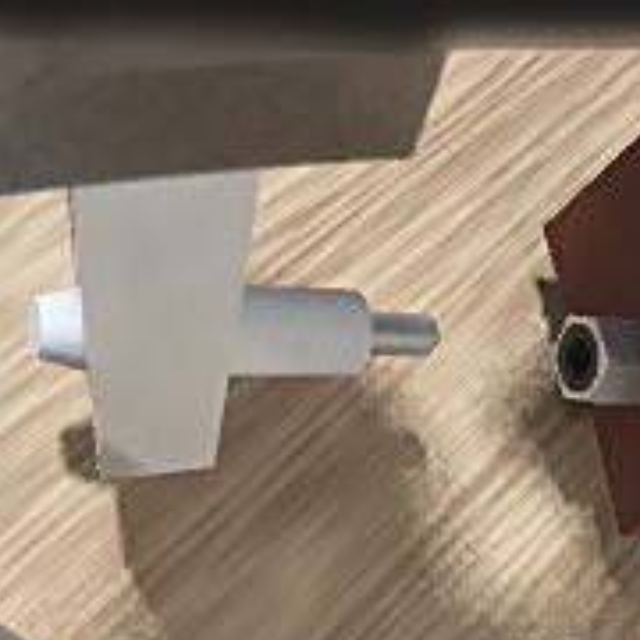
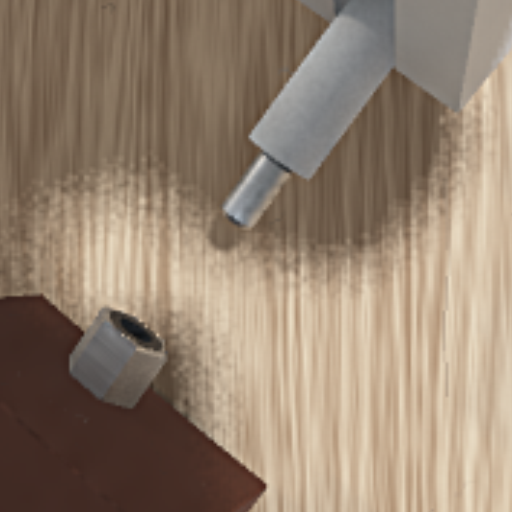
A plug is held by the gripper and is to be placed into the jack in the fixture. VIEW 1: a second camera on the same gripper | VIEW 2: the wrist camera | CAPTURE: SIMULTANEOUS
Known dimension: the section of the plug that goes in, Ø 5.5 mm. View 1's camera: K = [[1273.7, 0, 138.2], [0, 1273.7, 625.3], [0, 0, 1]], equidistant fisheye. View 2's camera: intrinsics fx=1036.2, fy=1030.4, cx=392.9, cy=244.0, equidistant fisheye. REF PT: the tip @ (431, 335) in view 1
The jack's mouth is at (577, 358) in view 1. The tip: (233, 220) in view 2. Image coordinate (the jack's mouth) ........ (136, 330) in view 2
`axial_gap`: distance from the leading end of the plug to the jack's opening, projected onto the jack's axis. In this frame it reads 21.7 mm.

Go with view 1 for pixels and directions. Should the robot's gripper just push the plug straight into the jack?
No. Shift the plug 0.0020 m toward the bottom of the picture and 0.0013 m to the near side. Then push it straight in.
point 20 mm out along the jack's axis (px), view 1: (448, 352)
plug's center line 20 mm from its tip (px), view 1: (283, 330)
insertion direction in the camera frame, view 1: [0.96, -0.06, 0.28]
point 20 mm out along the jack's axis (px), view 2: (213, 220)
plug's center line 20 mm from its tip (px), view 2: (317, 105)
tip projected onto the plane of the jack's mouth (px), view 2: (148, 340)
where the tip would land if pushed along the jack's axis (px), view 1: (572, 342)
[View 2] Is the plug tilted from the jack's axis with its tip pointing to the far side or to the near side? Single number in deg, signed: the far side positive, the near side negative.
0
